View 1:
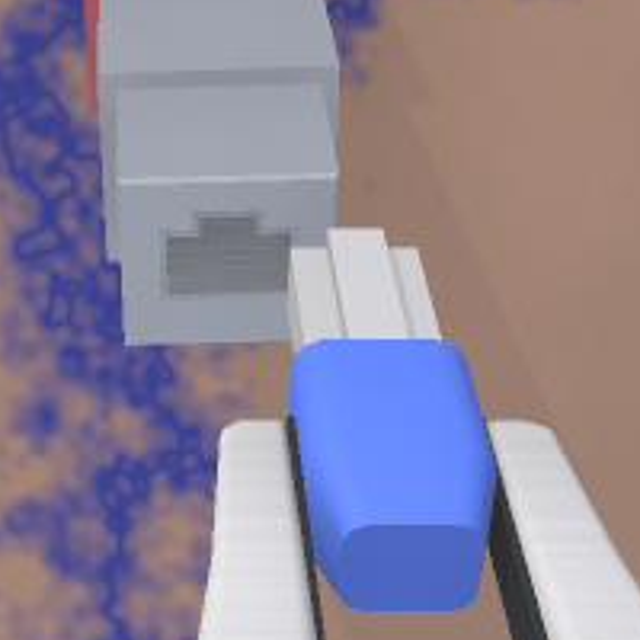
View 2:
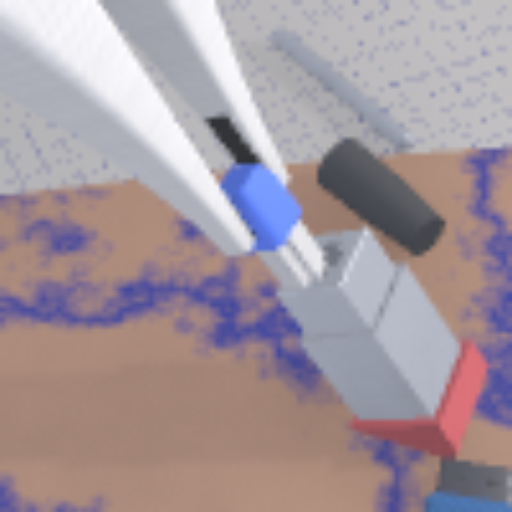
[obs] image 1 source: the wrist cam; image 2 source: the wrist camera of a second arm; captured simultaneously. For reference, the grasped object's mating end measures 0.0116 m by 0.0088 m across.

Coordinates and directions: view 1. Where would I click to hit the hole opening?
(228, 264)
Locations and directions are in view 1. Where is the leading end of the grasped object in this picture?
(350, 275)
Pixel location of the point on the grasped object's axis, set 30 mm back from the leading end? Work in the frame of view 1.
(404, 537)
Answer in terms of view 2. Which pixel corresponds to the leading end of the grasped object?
(305, 273)
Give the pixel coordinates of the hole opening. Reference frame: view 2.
(321, 260)
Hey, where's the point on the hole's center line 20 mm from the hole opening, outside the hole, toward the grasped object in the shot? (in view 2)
(282, 206)
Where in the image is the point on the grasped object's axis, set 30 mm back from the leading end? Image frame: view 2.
(241, 187)
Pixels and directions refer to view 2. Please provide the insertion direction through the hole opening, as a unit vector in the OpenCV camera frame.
[0.52, 0.60, 0.61]
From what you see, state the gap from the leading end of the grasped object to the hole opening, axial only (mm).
6.5 mm
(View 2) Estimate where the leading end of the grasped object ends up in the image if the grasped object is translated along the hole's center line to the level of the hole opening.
(318, 290)
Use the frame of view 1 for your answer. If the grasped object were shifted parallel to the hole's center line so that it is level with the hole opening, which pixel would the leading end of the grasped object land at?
(341, 231)
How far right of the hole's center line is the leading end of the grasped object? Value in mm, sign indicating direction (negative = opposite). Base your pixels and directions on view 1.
11.3
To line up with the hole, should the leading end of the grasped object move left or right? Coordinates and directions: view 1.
Left
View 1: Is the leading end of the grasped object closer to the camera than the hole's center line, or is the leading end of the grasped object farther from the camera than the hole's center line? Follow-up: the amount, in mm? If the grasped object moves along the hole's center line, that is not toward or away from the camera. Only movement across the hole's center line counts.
Closer, 2.3 mm
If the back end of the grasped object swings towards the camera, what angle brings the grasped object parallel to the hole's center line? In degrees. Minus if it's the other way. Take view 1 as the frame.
0.0
